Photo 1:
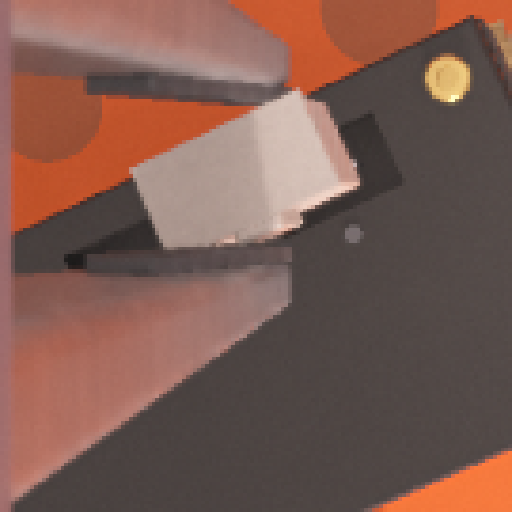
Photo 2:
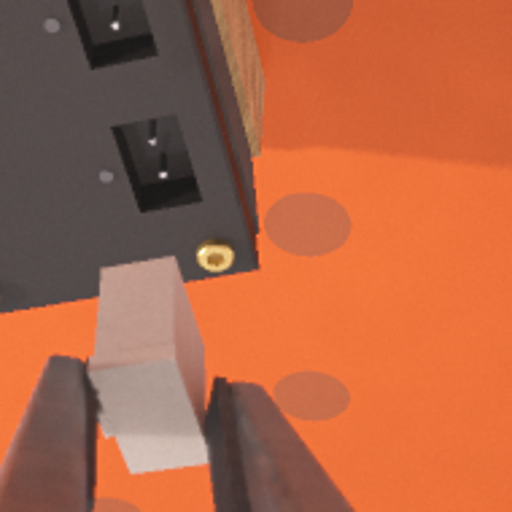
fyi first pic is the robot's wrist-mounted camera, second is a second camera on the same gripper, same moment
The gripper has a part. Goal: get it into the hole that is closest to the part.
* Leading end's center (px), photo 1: (274, 176)
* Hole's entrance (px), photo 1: (327, 175)
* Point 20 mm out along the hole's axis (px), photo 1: (290, 175)
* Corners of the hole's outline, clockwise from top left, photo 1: (251, 167), (371, 110), (404, 183), (283, 239)
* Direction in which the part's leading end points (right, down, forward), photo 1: [0.13, 0.00, 0.99]
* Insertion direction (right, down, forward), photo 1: [0.13, 0.00, 0.99]
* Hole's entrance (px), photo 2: (157, 165)
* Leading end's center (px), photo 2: (154, 307)
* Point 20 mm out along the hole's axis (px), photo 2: (155, 266)
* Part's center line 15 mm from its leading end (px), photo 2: (151, 412)
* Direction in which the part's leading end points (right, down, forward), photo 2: [0.05, -0.53, 0.84]
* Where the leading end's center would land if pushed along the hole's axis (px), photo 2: (157, 164)
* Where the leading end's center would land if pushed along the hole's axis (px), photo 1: (327, 175)

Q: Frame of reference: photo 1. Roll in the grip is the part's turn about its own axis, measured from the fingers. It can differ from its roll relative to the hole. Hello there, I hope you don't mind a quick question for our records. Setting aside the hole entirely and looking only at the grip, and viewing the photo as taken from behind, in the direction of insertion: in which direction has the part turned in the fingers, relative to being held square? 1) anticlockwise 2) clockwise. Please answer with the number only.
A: 1

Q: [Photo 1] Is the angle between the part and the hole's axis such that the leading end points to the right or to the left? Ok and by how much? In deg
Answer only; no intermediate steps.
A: 0 deg
